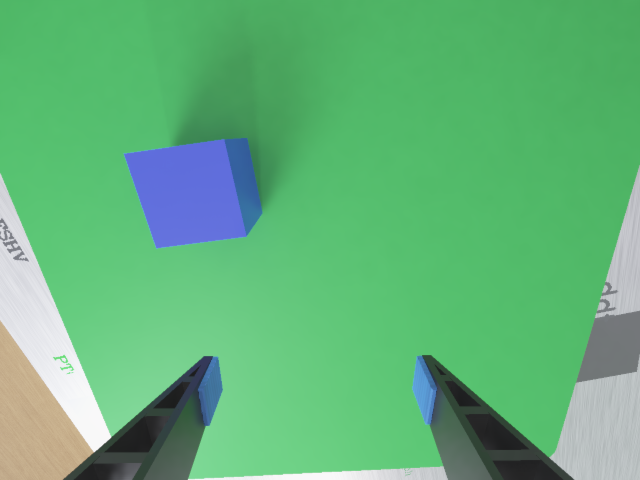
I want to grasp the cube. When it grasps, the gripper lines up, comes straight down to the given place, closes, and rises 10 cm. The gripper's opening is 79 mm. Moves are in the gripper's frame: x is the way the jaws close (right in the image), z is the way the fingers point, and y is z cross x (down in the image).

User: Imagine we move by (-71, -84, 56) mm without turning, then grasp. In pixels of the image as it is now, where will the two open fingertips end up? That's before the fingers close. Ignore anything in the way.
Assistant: (91, 151) and (254, 151)

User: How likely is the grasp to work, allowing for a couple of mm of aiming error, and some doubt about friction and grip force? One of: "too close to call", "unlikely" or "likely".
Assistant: likely
